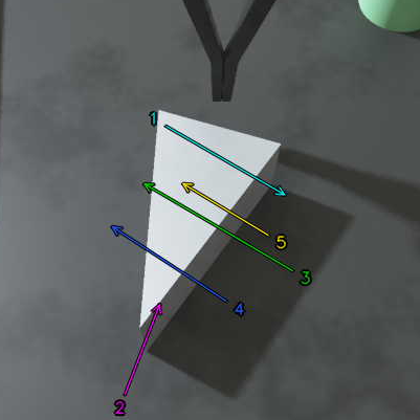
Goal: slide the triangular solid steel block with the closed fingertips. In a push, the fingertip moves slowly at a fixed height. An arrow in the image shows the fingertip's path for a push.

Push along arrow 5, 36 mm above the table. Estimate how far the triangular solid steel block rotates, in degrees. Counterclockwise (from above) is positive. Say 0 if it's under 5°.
0

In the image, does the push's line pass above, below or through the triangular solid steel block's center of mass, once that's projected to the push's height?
Through it

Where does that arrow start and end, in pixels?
From [268, 235] to [183, 183]
